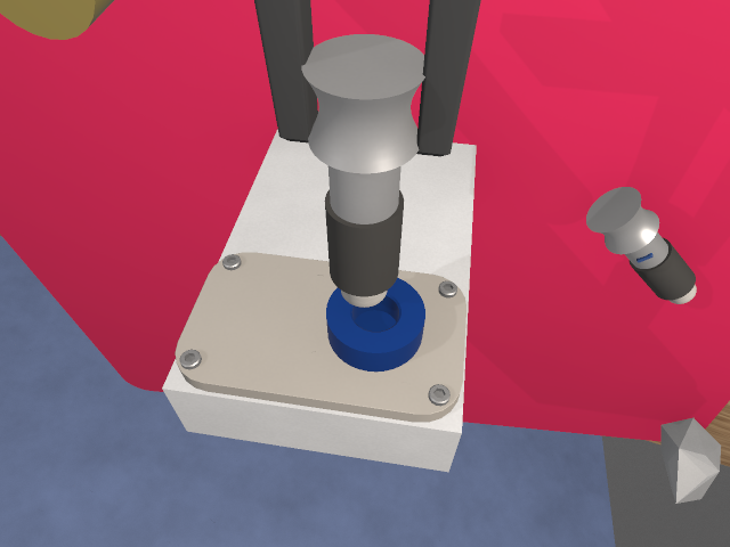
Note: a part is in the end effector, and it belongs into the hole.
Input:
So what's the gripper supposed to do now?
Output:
Move the part 3.0 mm to the right and 3.6 mm nearer to the camera. Then slide it straight in.
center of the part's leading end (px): (364, 289)
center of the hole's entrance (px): (375, 310)
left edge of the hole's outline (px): (352, 310)
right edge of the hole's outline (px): (399, 311)
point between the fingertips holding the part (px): (365, 140)
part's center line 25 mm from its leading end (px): (364, 215)
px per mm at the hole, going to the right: 4.0
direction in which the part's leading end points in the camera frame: [-0.01, 0.63, 0.78]
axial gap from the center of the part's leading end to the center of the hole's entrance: 3.8 mm
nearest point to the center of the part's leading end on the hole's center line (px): (376, 301)
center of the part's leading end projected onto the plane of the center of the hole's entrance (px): (364, 299)
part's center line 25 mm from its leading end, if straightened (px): (364, 215)
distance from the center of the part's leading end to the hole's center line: 4.7 mm
